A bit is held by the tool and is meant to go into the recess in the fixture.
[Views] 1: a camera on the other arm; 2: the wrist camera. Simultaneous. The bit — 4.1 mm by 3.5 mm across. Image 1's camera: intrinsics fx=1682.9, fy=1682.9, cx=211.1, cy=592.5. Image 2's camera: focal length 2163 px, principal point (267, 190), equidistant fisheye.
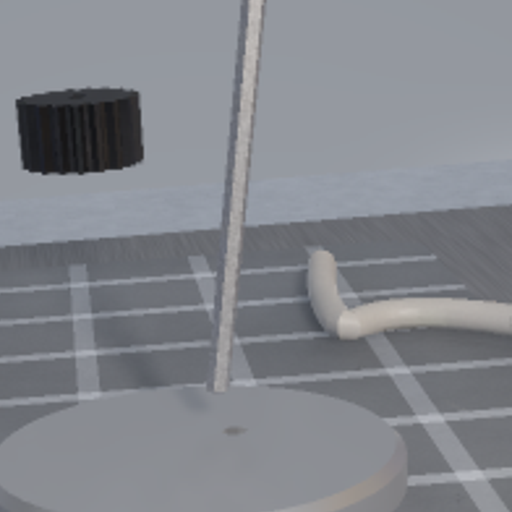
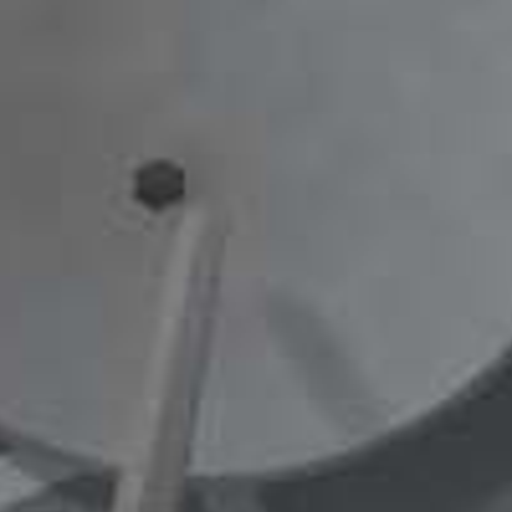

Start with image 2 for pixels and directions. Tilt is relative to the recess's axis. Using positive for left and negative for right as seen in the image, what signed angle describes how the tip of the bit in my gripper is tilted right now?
-6.8°
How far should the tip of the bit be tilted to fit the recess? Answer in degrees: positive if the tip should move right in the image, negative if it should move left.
-6.8°
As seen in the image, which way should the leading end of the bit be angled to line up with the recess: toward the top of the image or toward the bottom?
bottom
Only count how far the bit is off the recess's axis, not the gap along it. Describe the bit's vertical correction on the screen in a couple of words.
Move it up
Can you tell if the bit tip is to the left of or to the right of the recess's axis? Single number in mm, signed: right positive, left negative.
3.4
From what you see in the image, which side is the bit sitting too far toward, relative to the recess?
The right
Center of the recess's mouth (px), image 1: (234, 430)
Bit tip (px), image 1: (217, 390)
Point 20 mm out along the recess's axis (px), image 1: (228, 320)
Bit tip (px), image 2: (205, 222)
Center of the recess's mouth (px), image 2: (160, 185)
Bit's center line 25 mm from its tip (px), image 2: (182, 336)
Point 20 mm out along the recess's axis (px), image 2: (168, 239)
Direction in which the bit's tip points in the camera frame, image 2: [0.04, -0.30, 0.95]
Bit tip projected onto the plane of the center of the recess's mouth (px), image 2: (201, 205)
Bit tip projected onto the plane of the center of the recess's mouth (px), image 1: (219, 426)
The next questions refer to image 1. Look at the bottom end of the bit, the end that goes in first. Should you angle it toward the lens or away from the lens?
away
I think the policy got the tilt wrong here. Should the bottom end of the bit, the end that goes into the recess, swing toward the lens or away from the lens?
away
